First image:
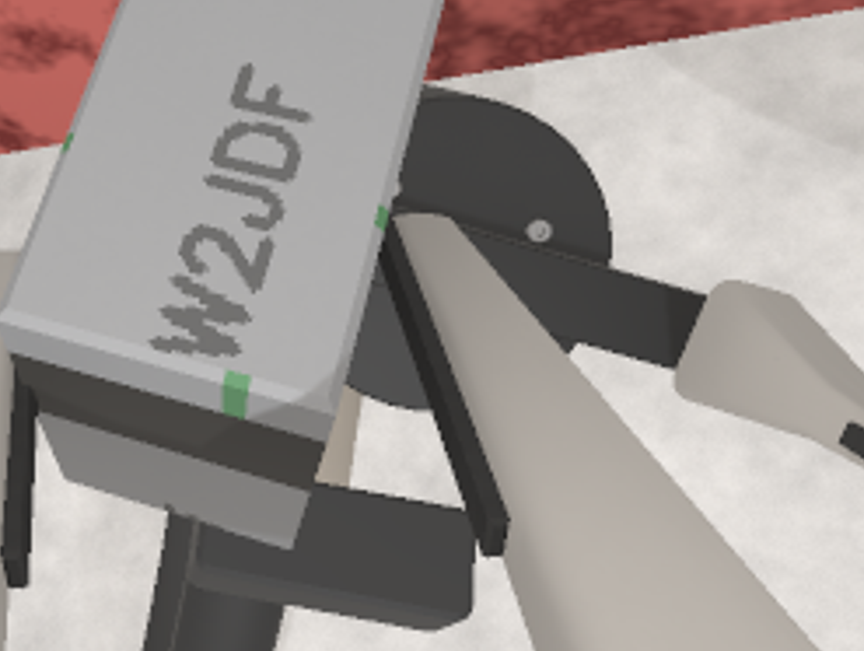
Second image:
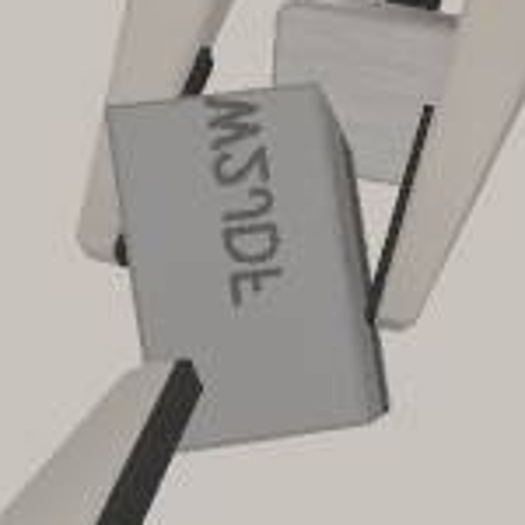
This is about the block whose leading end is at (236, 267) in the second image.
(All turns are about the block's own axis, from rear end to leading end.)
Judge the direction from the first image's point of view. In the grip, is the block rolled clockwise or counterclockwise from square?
clockwise
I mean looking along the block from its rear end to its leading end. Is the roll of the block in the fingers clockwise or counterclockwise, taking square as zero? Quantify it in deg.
clockwise, 21.6°
